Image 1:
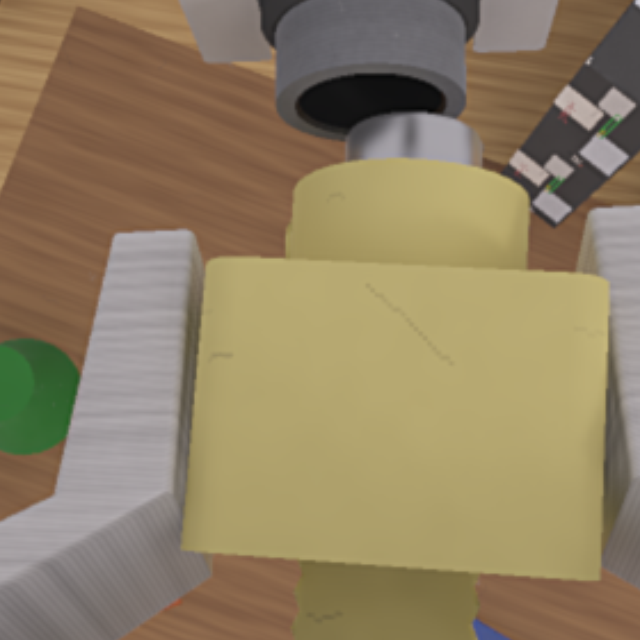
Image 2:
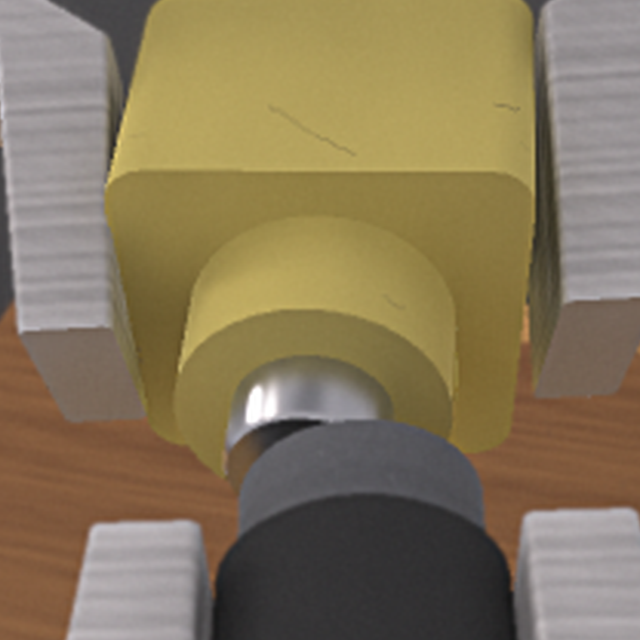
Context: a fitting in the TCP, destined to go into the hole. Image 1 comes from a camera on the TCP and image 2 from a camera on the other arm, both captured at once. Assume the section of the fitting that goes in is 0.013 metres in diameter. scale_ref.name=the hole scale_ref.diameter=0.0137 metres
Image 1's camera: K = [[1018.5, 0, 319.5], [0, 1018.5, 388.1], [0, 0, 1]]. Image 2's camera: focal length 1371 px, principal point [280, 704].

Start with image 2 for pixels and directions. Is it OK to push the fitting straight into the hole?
No. Swing the fitting's tail end 4° to the left, pivoting on its leading end. Shift the fitting 4.1 mm to the right. Then push it straight in.
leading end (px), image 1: [414, 139]
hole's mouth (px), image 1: [370, 106]
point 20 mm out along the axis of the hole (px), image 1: [373, 310]
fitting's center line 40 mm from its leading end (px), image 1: [388, 564]
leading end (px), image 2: [306, 475]
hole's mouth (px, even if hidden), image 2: [360, 505]
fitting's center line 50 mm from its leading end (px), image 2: [348, 81]
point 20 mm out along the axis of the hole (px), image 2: [356, 321]
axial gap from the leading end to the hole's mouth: 3.4 mm
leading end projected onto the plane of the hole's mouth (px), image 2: [305, 508]
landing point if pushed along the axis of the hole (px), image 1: [413, 105]
